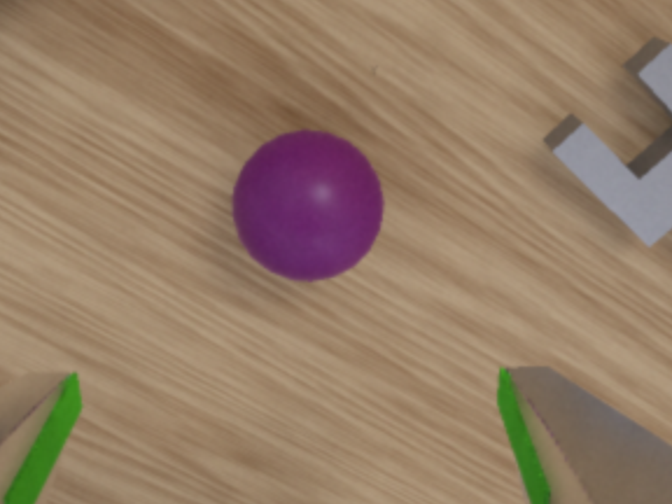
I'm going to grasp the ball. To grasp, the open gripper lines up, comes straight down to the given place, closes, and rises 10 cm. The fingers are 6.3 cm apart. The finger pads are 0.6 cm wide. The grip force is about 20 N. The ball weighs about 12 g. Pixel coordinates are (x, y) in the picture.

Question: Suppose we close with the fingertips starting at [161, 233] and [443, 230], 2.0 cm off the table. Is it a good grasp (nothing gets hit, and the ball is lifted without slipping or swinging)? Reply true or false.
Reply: true
